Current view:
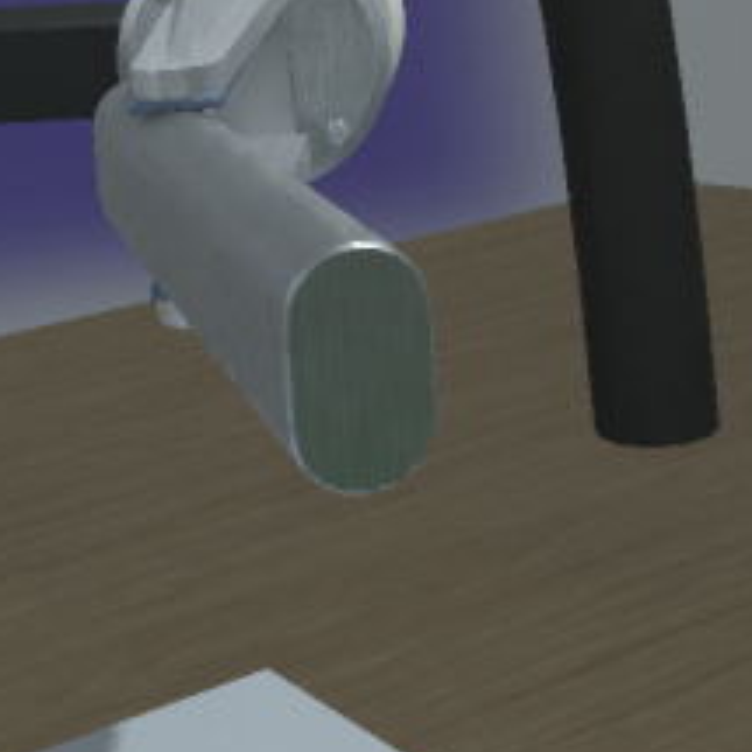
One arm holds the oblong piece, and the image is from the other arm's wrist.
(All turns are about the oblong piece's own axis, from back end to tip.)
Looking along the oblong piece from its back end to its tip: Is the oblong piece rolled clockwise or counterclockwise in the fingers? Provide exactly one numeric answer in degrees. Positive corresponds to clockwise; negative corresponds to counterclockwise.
-2.0
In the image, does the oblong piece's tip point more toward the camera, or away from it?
Toward
